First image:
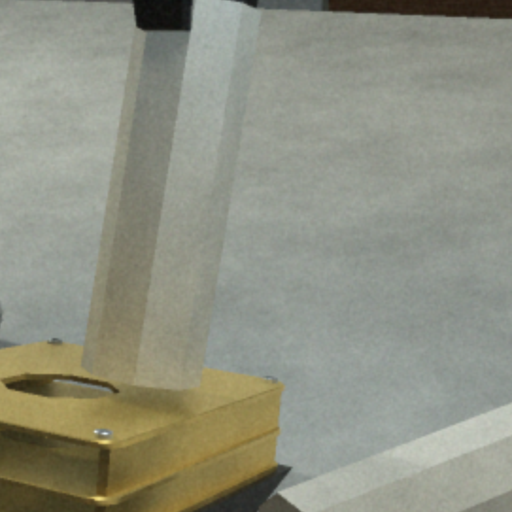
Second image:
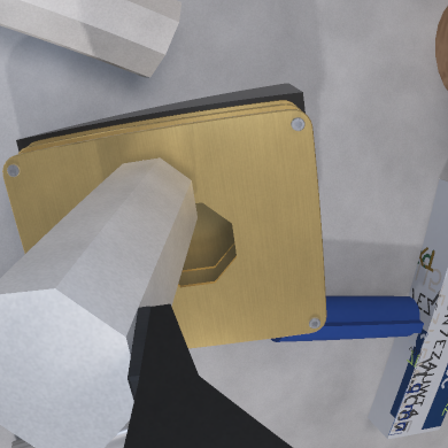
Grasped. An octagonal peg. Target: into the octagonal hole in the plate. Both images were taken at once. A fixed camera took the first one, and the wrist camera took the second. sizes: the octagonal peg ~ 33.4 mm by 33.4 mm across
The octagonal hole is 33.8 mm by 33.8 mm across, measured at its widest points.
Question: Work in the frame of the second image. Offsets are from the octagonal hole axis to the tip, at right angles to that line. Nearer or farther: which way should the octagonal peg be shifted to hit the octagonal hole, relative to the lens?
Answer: Farther
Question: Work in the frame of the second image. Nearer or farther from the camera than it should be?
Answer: nearer
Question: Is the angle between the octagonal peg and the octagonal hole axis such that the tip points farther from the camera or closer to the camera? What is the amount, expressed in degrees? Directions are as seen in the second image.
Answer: 2° farther
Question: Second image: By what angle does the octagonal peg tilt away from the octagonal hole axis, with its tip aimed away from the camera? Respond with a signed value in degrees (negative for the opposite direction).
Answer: 2
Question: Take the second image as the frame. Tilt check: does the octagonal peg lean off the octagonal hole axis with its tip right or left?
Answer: Right
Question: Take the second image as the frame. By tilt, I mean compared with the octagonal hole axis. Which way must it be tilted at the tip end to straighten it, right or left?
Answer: left
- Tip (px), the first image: (140, 376)
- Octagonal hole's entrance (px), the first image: (59, 385)
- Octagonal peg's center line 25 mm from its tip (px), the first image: (153, 293)
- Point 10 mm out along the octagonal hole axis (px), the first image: (62, 352)
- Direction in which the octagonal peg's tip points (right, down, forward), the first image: [-0.16, 0.99, 0.05]
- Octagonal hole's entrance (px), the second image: (190, 246)
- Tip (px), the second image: (149, 205)
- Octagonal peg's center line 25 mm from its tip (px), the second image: (136, 226)
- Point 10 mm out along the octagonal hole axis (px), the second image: (189, 257)
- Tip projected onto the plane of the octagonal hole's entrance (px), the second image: (151, 201)
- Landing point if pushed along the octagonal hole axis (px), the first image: (138, 391)
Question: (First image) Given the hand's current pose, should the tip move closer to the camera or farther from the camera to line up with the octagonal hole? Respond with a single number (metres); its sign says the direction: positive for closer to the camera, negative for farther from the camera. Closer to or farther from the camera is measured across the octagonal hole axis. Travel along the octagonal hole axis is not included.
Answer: 0.000
